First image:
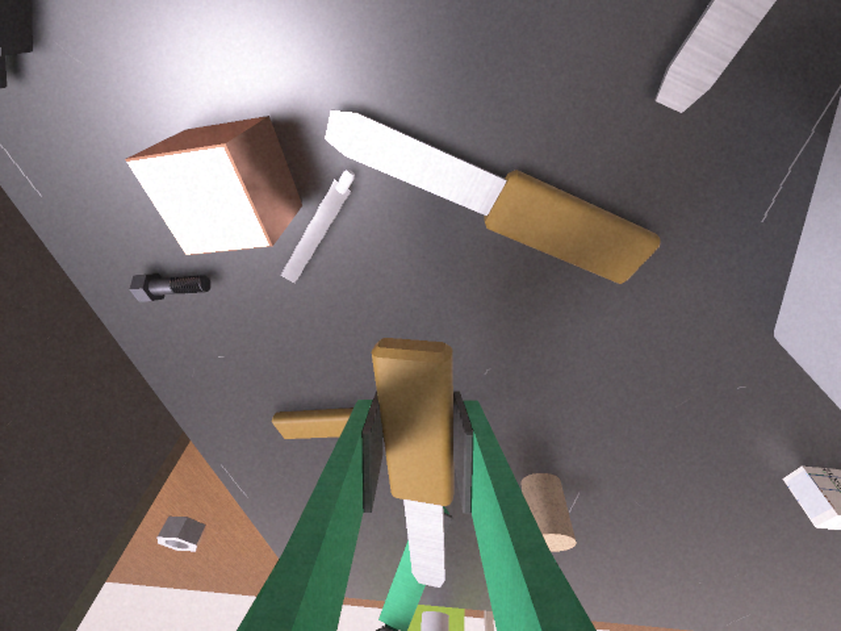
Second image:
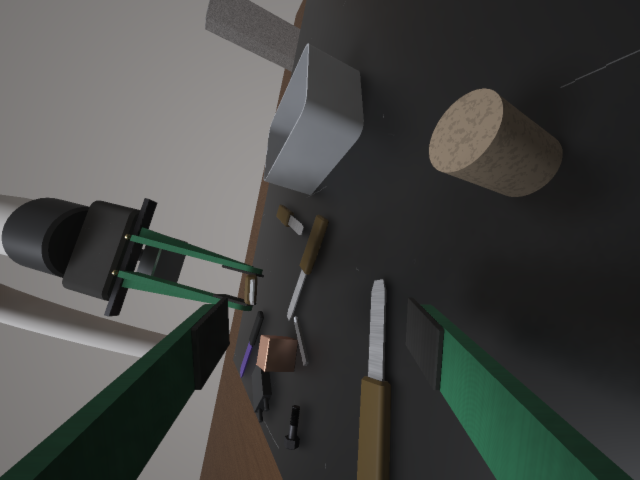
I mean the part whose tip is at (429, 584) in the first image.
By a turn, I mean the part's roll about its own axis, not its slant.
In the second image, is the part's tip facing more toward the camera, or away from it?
toward
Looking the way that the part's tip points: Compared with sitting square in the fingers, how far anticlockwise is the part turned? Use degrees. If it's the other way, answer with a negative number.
-13
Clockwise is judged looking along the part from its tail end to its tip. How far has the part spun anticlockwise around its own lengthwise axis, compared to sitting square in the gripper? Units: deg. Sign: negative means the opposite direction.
-13
